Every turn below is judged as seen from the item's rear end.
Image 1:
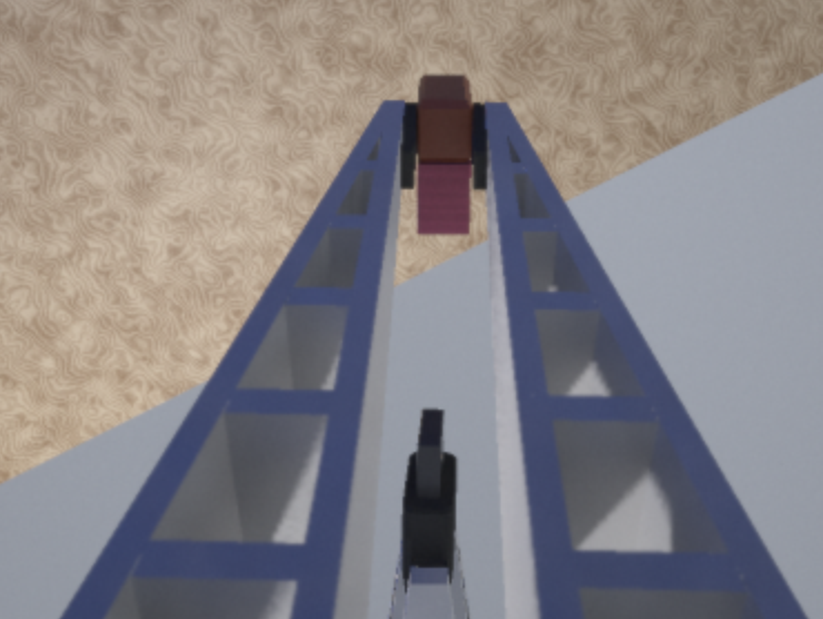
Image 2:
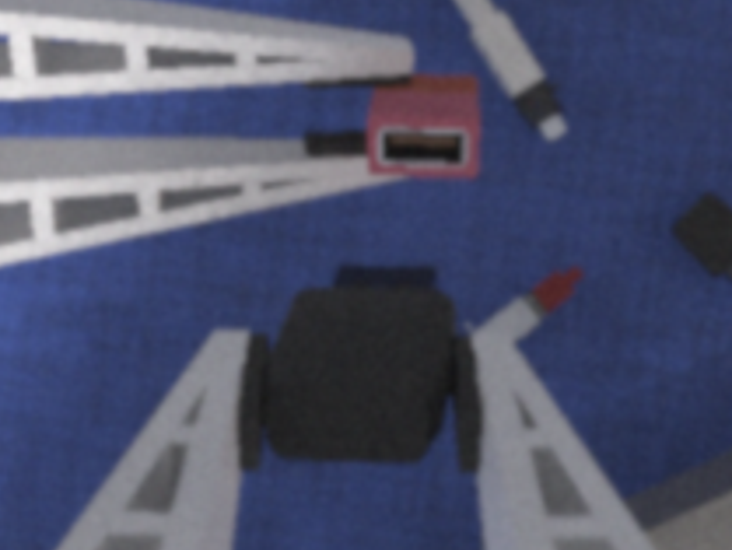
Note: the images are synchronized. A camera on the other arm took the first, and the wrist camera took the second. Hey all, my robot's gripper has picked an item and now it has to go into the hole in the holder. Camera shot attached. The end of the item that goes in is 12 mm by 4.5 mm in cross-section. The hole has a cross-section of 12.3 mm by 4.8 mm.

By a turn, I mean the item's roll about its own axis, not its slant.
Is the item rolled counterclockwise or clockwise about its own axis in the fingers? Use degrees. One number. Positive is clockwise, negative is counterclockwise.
-4
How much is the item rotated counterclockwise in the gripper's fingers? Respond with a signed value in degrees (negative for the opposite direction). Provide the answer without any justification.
+4
